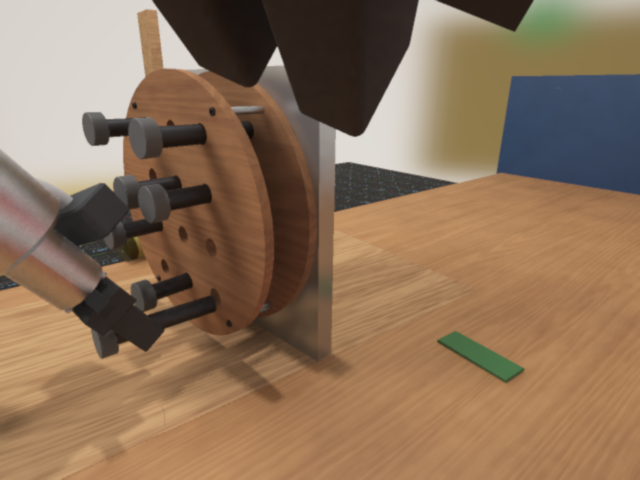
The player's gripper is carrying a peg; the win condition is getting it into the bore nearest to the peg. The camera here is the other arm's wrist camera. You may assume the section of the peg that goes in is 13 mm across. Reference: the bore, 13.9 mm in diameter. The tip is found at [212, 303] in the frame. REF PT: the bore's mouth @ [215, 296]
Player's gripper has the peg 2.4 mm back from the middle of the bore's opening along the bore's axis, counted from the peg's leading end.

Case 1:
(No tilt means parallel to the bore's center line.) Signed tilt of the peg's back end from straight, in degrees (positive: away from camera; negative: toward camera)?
+4°
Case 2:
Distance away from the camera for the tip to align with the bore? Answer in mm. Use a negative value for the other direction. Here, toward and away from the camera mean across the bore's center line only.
-4
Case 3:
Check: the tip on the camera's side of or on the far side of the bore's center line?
Far side
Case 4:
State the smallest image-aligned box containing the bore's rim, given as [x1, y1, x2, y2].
[210, 288, 220, 305]
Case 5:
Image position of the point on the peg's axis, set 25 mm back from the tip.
[180, 314]
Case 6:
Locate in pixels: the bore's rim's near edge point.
[219, 295]
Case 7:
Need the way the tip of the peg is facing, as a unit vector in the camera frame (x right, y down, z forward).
[0.75, -0.20, 0.62]
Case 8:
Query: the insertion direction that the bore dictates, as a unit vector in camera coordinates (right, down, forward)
[0.69, -0.24, 0.68]
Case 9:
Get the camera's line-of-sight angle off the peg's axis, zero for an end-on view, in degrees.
68
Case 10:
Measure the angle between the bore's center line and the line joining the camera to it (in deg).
63
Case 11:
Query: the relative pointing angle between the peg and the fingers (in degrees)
54
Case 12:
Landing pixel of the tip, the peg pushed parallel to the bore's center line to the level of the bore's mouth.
[215, 302]
